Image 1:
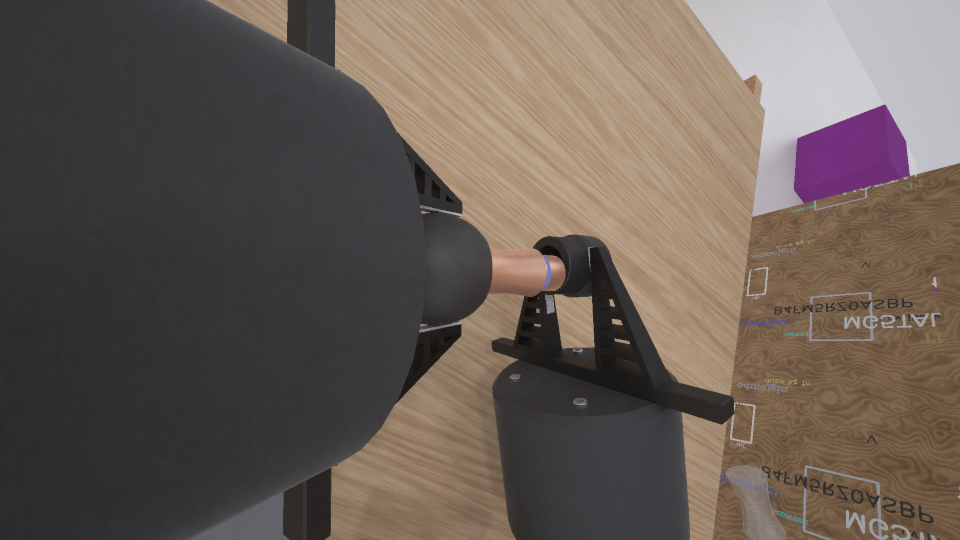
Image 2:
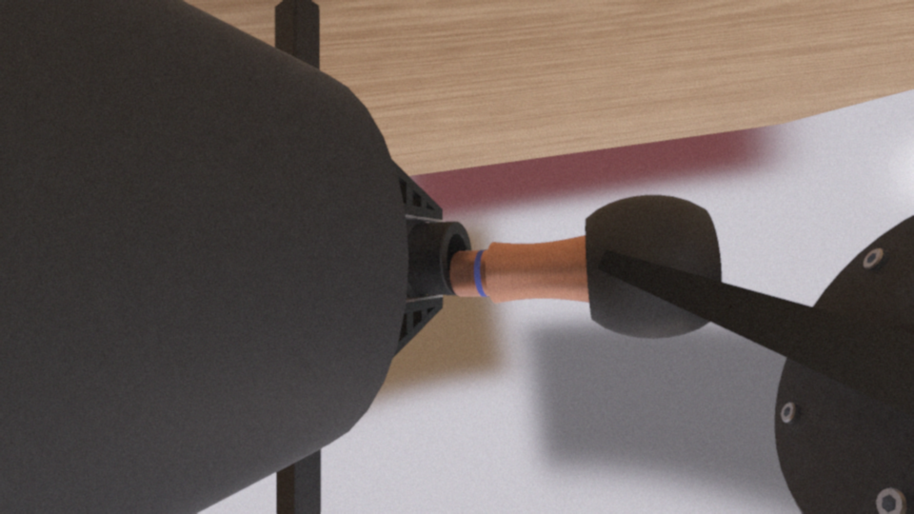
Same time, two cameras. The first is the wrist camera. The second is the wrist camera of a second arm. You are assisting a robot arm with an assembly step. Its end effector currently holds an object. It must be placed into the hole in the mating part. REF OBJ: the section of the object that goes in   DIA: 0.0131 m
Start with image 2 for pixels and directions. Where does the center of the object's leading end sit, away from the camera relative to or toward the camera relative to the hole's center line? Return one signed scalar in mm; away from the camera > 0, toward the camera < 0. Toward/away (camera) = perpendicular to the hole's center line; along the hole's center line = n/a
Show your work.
Image 2: tip at [458, 274], hole at [458, 258]
Image 1: tip at [553, 273], hole at [547, 265]
Let g be the gap along the axis, d the offset away from image 2's camera, and s the offset downward in image 2
s ≈ 4.6 mm
In image 2 it looks 0.1 mm out along the axis: 0.91 g + 0.42 d - 0.01 s = 0.1
In image 1 it looks 2.9 mm across the axis (down is positive): -1.0 d + 0.01 s = 2.9
Solving: g = 1.5 mm, d = -2.9 mm
So: -2.9

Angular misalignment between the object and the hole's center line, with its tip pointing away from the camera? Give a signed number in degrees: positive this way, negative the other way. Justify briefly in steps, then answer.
Tip at [458, 274]
50 mm back along its center line: [655, 265]
If it were straight, that would be at [656, 277]
The difference has a component of 0.6 px away from the camera
At about 0.46 px/mm, that's 0.6 / 0.46 = 1.3 mm
Its back end leans asin(1.3 / 50) = 1° that way, so its tip points toward the camera
So: -1

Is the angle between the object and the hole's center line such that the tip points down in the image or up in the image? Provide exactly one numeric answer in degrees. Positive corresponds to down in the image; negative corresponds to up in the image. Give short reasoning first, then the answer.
Tip at [458, 274]
50 mm back along its center line: [655, 265]
If it were straight, that would be at [656, 277]
The difference has a component of 11.4 px up in the image
At about 4.33 px/mm, that's 11.4 / 4.33 = 2.6 mm
Its back end leans asin(2.6 / 50) = 3° that way, so its tip points down in the image
So: 3
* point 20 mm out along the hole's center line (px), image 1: [506, 264]
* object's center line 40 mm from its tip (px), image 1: [457, 269]
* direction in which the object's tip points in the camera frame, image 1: [0.85, 0.03, 0.53]
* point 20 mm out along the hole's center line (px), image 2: [524, 258]
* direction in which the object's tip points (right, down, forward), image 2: [-0.92, 0.06, 0.40]
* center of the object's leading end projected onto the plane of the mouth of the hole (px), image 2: [454, 273]
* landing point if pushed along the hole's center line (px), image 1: [556, 273]

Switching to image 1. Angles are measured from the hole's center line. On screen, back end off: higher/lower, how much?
Higher, 2°

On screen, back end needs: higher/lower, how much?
Lower, 2°

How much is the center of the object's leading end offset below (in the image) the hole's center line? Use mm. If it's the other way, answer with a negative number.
3.0

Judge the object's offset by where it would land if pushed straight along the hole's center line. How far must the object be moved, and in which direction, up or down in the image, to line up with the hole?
3.0 mm up
